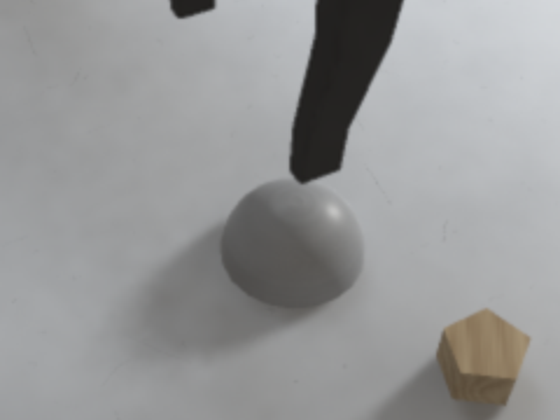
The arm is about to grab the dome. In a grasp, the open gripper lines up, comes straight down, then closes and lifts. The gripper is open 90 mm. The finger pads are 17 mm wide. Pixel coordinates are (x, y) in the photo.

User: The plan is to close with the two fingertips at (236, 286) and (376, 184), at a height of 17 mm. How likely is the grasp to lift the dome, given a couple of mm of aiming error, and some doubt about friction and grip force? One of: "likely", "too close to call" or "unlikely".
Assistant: too close to call
